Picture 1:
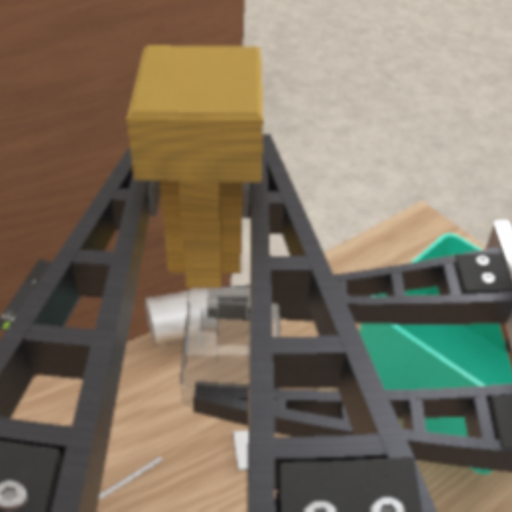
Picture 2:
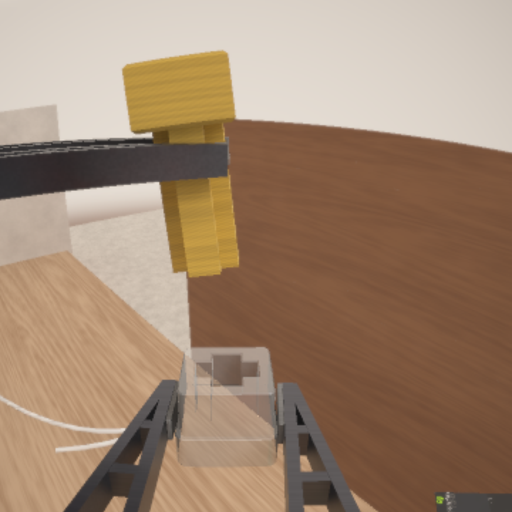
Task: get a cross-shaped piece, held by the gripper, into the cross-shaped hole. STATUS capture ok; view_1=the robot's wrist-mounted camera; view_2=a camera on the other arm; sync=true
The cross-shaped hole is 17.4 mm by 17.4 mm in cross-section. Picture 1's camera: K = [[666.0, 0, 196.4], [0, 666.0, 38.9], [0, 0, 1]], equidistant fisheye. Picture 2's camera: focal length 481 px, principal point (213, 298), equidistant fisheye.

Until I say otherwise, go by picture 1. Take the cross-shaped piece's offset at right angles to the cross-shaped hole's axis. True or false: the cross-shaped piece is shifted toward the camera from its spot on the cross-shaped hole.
True
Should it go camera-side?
No.
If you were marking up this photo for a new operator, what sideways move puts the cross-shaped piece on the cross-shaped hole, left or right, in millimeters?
Right, 6.8 mm
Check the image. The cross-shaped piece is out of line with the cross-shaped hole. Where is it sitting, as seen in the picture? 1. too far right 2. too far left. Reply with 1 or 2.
2
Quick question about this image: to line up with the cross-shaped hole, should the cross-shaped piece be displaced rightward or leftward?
It should be displaced rightward.
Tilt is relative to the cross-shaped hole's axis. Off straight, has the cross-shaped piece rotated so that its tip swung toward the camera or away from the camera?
Away from the camera
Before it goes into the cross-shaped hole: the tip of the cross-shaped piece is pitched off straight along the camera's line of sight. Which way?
Away from the lens
